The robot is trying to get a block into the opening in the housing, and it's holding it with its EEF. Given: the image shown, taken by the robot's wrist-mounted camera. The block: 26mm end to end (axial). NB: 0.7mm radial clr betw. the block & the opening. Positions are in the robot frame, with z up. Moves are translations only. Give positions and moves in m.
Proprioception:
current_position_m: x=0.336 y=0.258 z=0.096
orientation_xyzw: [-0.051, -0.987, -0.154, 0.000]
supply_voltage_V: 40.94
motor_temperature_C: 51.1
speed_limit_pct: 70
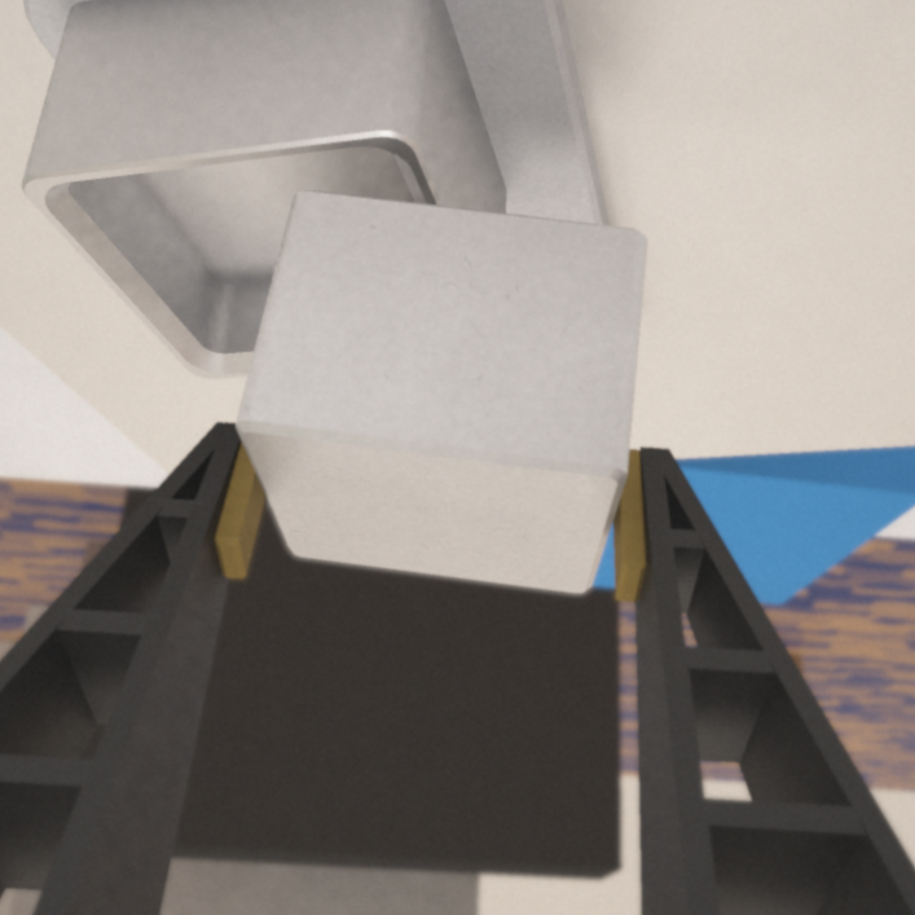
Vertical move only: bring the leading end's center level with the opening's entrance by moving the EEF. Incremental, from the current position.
x=0.000 y=0.000 z=-0.005
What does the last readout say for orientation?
[-0.051, -0.987, -0.154, 0.000]
